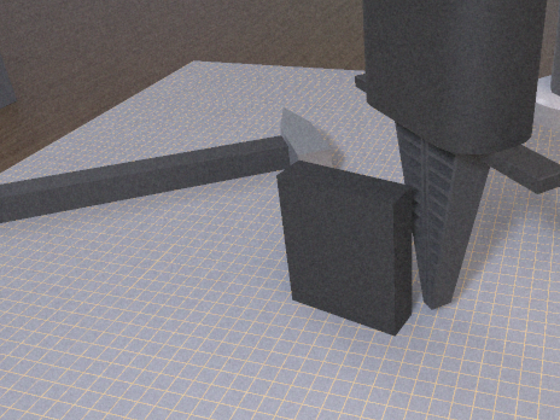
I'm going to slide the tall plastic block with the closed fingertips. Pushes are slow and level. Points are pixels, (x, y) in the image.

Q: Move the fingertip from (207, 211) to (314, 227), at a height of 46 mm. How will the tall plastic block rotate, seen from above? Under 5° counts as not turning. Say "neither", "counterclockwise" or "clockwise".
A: neither
